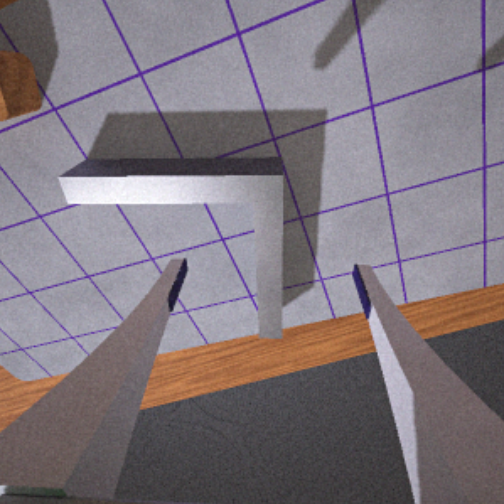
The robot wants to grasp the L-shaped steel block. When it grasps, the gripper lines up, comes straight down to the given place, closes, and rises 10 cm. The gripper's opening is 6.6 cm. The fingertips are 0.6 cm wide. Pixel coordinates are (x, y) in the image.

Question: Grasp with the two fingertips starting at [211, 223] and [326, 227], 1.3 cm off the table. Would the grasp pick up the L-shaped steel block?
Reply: Yes.
